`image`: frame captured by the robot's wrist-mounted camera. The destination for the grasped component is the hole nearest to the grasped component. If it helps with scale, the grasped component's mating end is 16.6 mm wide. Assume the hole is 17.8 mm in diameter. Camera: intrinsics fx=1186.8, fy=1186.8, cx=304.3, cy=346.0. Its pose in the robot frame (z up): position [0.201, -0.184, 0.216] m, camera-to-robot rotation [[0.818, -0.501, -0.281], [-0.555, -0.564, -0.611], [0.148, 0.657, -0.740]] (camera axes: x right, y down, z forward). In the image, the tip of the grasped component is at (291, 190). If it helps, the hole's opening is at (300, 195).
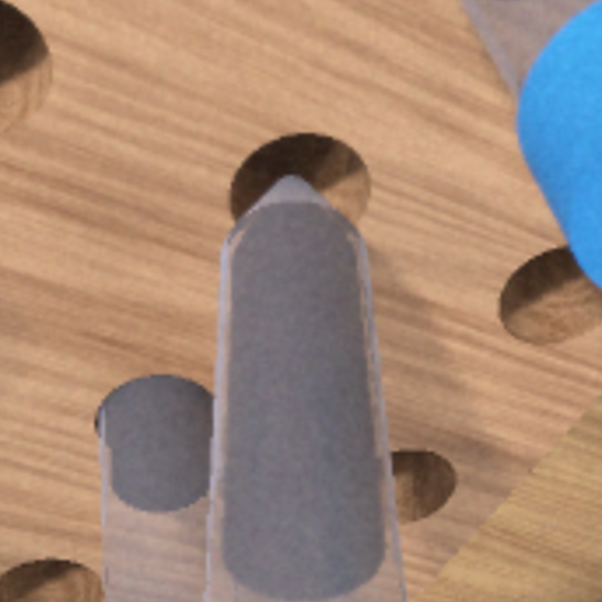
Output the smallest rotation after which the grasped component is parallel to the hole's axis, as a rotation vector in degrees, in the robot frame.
[5, 5, 0]

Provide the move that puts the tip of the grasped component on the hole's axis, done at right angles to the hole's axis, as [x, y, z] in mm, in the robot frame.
[0.1, -2.1, 0.0]

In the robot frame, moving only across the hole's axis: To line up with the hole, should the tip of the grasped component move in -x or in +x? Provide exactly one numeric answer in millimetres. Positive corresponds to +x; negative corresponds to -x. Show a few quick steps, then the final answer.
Move right ≈ 0.9 mm, along [0.92, -0.38, 0.00]
Move away from the camera ≈ 1.9 mm, along [-0.38, -0.92, 0.00]
x: 0.9 × 0.92 + 1.9 × -0.38 = 0.1 mm
Answer: 0.1

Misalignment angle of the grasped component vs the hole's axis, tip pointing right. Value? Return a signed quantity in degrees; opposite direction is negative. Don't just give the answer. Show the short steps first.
Tip at (291, 190)
50 mm back along its center line: (302, 492)
If it were straight, that would be at (368, 497)
The difference has a component of 62.6 px left
At about 11.04 px/mm, that's 62.6 / 11.04 = 5.7 mm
Its rear end leans asin(5.7 / 50) = 7° that way, so its tip points right
Answer: 7

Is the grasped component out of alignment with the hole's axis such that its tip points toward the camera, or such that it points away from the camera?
away

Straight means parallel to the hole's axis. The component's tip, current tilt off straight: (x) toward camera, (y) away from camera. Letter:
y

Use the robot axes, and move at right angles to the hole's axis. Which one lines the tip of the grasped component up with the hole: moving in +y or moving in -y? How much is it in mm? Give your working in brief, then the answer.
Move right ≈ 0.9 mm, along [0.92, -0.38, 0.00]
Move away from the camera ≈ 1.9 mm, along [-0.38, -0.92, 0.00]
y: 0.9 × -0.38 + 1.9 × -0.92 = -2.1 mm
Answer: -y, 2.1 mm

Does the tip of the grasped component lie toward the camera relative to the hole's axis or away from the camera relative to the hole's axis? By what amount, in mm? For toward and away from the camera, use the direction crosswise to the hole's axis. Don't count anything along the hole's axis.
toward, 1.9 mm

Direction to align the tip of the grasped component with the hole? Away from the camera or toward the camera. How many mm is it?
away, 1.9 mm

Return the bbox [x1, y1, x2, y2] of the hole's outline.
[229, 133, 370, 253]

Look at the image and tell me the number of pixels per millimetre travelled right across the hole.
8.1

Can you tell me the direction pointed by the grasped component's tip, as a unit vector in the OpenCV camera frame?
[-0.03, -0.65, 0.76]

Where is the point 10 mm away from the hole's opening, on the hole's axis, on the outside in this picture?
(312, 243)

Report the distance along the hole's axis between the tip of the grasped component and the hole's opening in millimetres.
1.2 mm

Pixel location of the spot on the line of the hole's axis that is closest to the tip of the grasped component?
(301, 200)

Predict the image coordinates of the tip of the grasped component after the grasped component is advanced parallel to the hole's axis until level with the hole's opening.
(290, 184)
